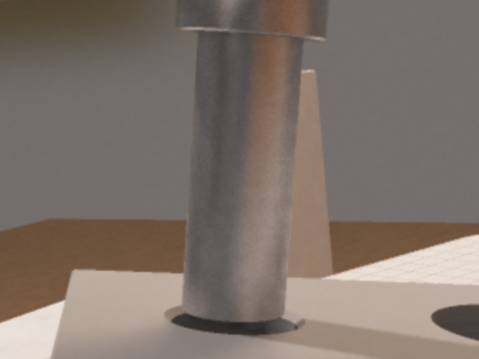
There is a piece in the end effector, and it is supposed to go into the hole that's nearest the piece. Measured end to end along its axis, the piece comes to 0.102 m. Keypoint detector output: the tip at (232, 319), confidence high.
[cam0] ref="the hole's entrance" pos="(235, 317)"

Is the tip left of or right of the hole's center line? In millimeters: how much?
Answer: 0 mm
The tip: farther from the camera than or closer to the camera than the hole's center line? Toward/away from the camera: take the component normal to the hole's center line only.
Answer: closer
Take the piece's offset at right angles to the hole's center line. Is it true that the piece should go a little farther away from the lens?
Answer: Yes
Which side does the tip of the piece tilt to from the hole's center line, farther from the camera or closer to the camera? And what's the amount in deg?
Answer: 0°
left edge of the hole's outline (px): (171, 314)
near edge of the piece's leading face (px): (231, 329)
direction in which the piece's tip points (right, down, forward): [-0.07, 0.99, 0.10]
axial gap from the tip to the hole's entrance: 0 mm
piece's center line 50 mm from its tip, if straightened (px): (248, 84)
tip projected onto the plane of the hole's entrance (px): (232, 319)
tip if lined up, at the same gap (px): (235, 316)
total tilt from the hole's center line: 0°
